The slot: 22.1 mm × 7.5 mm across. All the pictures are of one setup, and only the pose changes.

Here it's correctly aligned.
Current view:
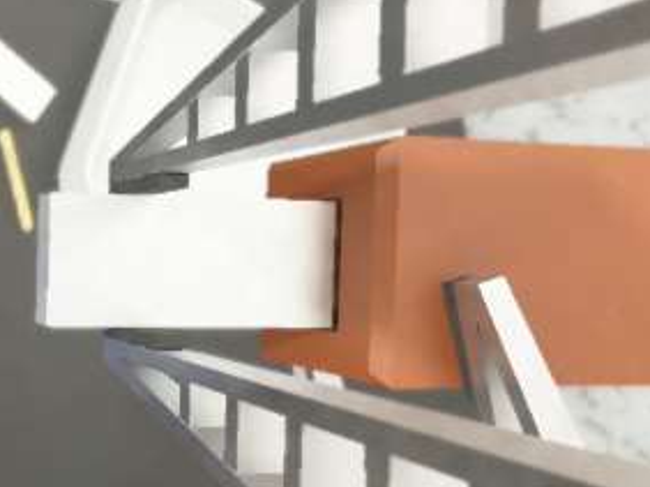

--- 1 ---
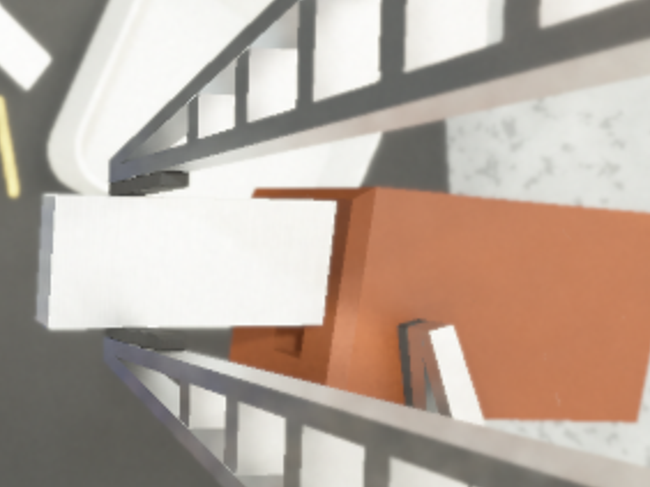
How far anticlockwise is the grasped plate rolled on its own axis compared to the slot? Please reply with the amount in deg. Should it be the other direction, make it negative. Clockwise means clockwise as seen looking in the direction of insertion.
-1
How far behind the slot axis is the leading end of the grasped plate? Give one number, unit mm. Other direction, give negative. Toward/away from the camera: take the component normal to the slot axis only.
-7.5
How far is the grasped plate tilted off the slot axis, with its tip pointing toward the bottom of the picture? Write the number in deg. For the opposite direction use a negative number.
-3
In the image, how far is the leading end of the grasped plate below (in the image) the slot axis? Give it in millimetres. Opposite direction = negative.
-6.1
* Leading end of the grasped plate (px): [317, 261]

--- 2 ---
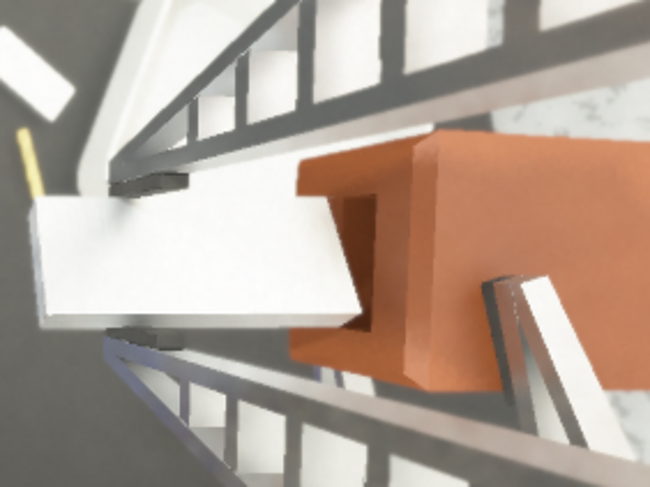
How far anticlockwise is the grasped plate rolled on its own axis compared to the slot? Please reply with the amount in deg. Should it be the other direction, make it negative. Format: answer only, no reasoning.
+27
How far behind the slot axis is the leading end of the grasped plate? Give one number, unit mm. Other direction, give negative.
0.0
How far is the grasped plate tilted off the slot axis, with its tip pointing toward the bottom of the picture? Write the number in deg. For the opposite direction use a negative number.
-2
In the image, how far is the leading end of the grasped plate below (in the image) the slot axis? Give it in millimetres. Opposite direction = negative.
-0.3
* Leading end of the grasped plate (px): [333, 261]

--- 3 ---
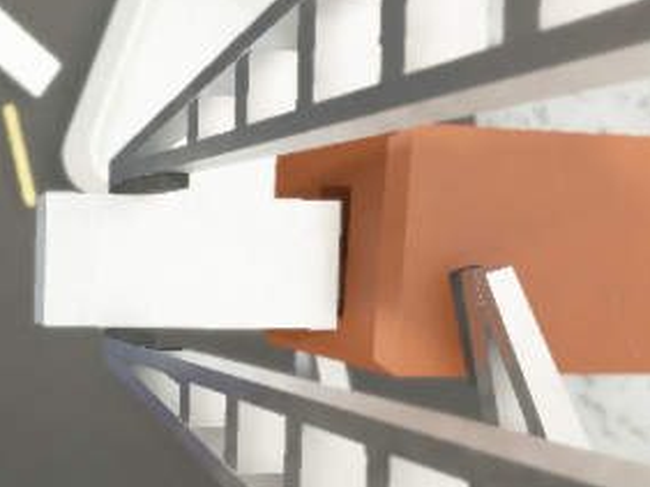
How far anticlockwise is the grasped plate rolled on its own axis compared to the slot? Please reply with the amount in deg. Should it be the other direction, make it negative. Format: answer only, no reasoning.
+2
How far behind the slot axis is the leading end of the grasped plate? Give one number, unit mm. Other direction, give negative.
-1.4
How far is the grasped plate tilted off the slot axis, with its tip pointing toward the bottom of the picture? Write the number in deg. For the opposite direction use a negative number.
0
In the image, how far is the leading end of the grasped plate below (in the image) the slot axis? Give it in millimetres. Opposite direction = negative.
+2.3
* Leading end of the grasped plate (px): [327, 264]

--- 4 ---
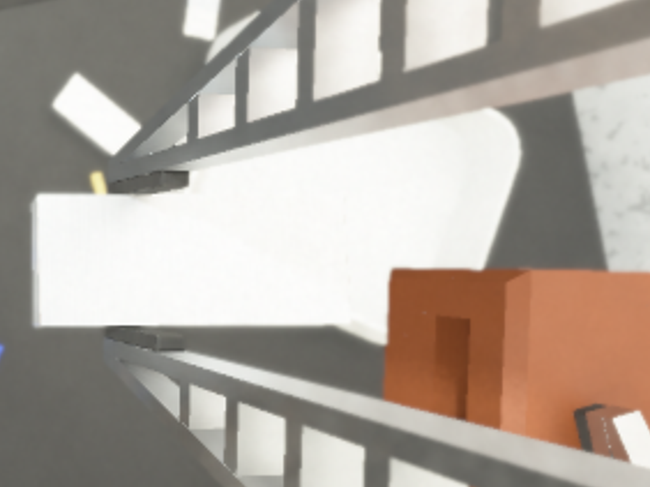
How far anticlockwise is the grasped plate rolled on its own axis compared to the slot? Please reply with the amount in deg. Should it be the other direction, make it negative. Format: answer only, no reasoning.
+6
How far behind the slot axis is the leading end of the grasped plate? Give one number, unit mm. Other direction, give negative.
-10.4
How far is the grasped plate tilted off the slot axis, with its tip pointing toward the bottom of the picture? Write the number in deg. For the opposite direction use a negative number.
-1
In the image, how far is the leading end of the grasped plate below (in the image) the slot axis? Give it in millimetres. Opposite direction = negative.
-19.9
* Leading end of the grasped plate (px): [337, 259]

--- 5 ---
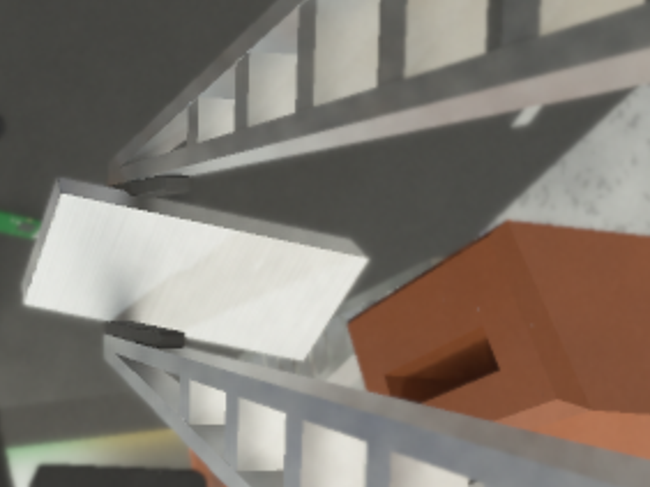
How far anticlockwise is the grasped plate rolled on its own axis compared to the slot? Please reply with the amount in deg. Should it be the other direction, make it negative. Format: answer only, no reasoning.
+28
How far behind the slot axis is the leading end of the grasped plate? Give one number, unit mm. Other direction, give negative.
-1.6
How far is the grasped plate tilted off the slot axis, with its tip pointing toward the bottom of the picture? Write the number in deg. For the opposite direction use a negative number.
+6
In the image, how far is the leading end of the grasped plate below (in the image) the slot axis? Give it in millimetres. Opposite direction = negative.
-10.2
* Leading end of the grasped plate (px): [327, 302]

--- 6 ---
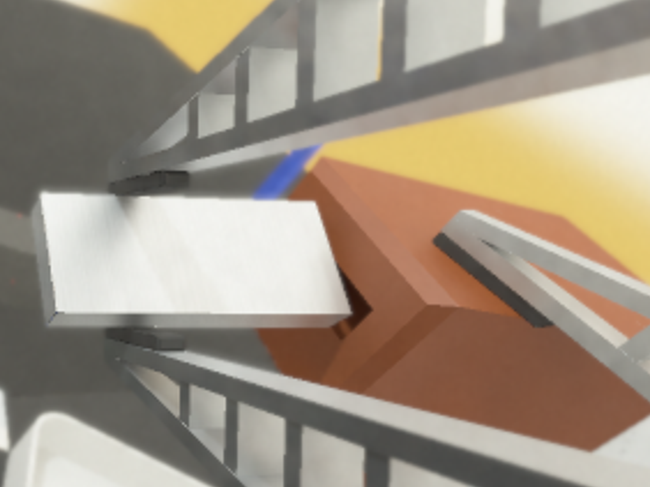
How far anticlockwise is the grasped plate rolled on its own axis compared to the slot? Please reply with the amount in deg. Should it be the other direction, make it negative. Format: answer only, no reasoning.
-22
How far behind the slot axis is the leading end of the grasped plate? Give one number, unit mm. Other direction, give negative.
-0.7
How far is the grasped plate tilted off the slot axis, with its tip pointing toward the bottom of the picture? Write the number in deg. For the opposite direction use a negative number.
-9
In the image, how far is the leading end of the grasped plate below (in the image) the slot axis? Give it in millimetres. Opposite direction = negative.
-2.3
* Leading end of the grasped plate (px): [322, 264]

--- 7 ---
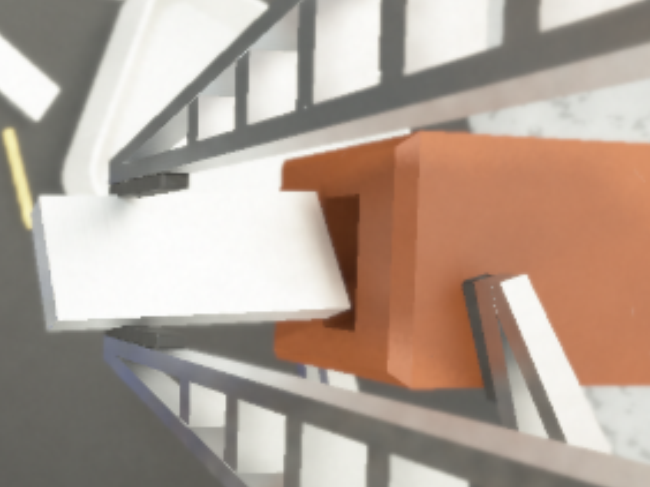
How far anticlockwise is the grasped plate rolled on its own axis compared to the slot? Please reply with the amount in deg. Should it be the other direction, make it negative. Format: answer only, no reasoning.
+22
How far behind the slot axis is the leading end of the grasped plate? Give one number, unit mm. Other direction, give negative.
+2.1
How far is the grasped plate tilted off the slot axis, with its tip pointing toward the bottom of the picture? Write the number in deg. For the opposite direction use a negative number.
-3
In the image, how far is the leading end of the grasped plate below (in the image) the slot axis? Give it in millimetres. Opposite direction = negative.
-1.3
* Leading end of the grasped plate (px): [321, 254]
